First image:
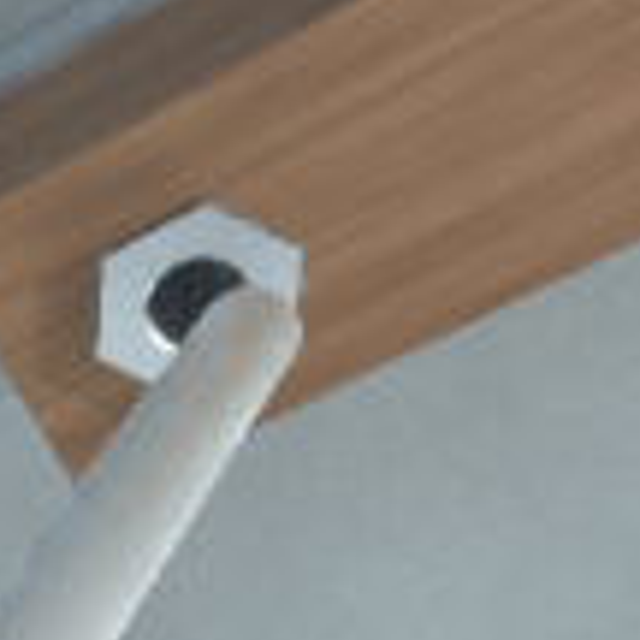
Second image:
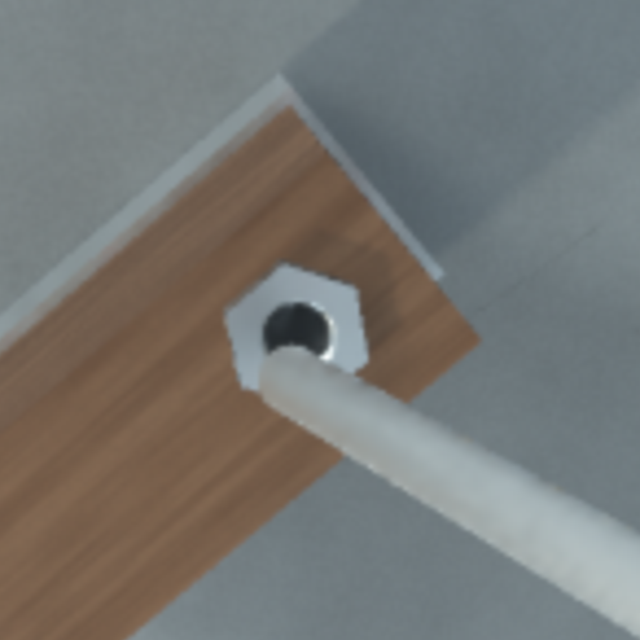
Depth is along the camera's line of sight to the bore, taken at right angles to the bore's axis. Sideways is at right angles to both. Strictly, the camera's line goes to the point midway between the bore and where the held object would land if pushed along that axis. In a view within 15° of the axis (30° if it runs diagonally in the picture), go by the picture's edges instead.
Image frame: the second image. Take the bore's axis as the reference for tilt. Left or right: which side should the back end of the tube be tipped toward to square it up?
Left

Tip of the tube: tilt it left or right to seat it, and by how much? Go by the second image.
Right by 17°

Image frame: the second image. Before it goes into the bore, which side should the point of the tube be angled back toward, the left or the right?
It should be angled back toward the right.

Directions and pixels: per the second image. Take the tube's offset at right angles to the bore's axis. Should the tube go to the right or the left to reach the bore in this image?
The right
